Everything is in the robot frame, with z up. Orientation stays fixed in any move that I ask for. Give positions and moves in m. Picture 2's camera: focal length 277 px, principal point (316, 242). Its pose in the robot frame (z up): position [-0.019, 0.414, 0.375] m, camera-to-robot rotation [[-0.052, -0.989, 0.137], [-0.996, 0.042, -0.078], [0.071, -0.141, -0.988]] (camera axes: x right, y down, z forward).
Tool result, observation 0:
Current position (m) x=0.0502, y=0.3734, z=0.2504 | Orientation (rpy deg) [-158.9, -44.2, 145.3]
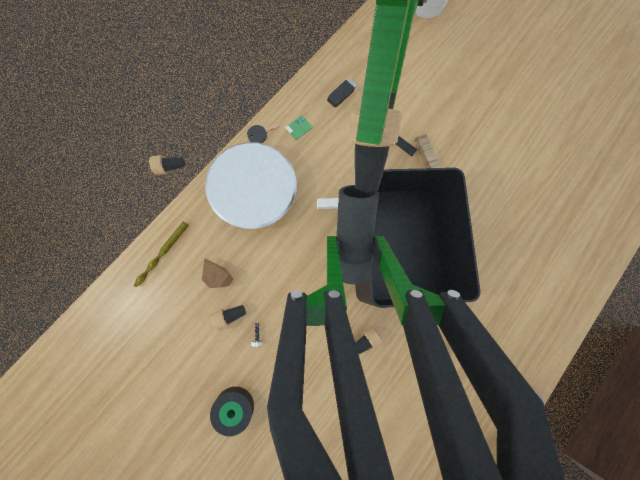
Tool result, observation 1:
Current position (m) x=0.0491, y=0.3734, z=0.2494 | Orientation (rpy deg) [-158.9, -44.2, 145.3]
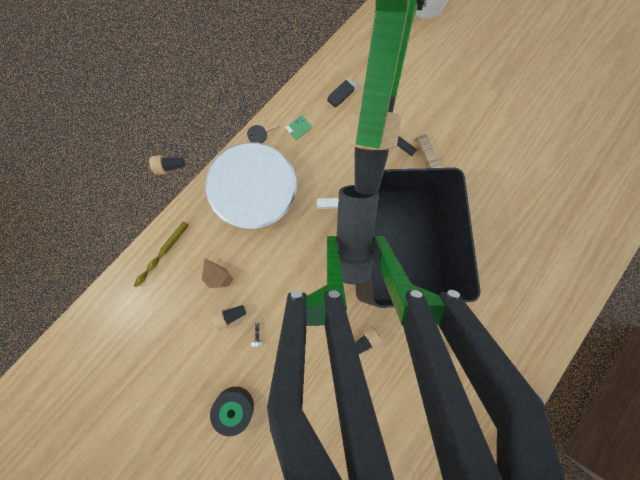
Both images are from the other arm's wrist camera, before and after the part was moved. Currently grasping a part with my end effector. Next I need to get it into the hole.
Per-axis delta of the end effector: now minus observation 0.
x=-0.0011, y=0.0000, z=-0.0010
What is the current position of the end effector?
x=0.0491, y=0.3734, z=0.2494
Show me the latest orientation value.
[-158.9, -44.2, 145.3]
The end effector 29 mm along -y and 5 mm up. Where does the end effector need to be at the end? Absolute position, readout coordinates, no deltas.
x=0.0491, y=0.3444, z=0.2544
